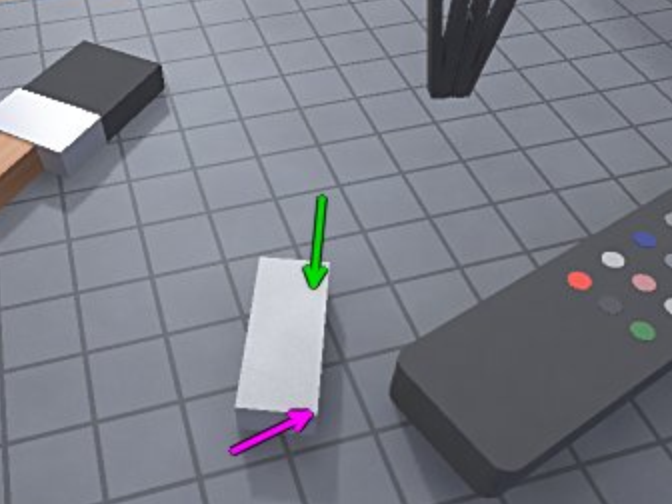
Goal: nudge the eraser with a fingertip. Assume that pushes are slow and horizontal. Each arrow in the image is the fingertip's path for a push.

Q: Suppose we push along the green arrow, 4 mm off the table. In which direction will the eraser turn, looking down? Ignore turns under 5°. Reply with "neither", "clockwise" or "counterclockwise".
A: neither
